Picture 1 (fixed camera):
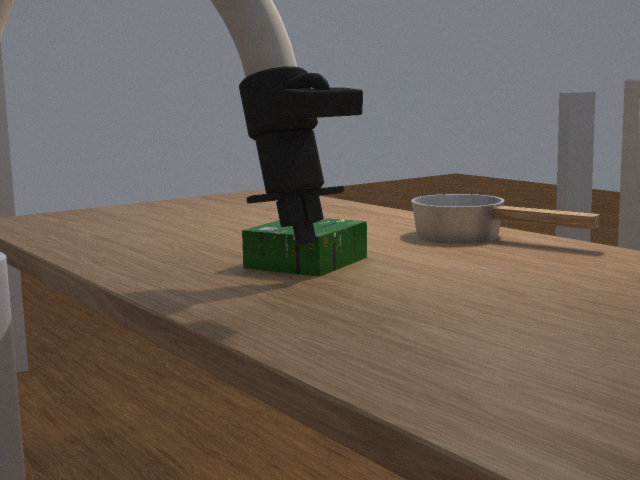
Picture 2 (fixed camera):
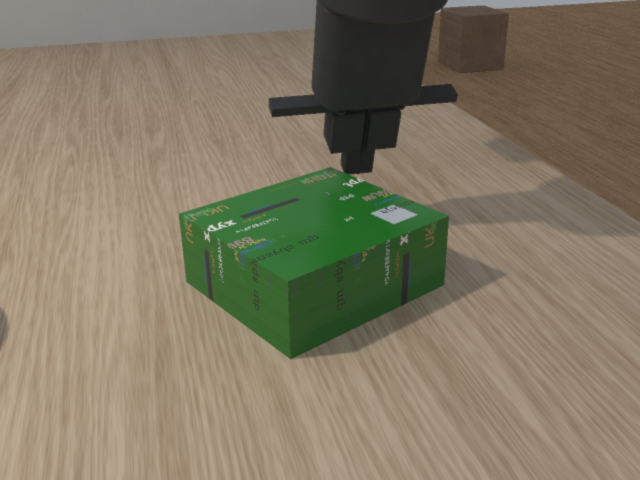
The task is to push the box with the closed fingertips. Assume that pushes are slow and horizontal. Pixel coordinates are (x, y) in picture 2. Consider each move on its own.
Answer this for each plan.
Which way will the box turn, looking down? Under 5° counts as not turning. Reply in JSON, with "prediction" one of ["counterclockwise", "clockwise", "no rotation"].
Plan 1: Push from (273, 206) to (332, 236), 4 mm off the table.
{"prediction": "clockwise"}
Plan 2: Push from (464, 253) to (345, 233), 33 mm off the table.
{"prediction": "no rotation"}
